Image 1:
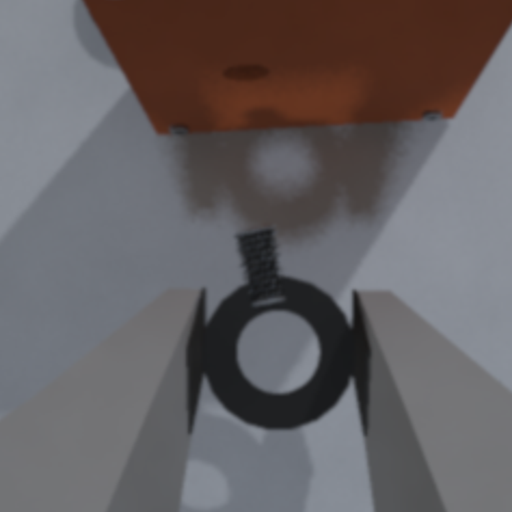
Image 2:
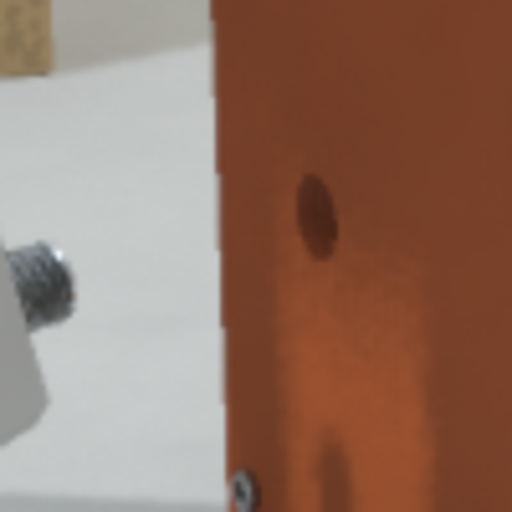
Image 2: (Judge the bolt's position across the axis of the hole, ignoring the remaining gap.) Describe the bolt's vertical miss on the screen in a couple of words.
Too far down

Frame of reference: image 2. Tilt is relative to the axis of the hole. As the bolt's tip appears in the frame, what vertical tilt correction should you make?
Tip tilted down

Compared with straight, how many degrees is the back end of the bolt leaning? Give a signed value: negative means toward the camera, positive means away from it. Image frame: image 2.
-6°

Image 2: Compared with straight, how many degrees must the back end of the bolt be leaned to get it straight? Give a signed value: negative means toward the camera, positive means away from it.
+6°
